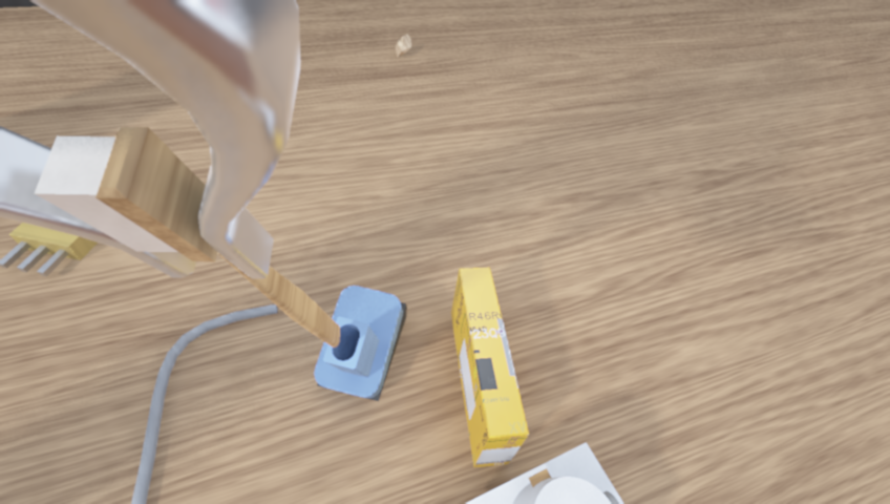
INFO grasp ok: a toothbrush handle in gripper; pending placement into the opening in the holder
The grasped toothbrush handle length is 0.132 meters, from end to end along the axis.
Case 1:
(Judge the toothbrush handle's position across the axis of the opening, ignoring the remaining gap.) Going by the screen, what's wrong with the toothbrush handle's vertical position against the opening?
It's high

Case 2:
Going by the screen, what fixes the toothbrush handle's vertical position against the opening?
Bring it lower

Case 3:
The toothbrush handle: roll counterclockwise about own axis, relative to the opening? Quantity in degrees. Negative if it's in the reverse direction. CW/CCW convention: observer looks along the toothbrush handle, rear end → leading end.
12.9

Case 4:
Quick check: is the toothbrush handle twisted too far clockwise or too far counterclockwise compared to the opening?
counterclockwise
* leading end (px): x=337, y=337
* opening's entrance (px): x=346, y=342
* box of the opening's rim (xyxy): [331, 323, 360, 361]
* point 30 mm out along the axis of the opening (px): x=329, y=327
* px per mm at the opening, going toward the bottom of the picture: 2.4
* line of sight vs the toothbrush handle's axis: 16.4°
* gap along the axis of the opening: 5.4 mm
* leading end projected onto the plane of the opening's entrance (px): x=339, y=339
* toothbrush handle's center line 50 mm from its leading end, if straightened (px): x=301, y=307
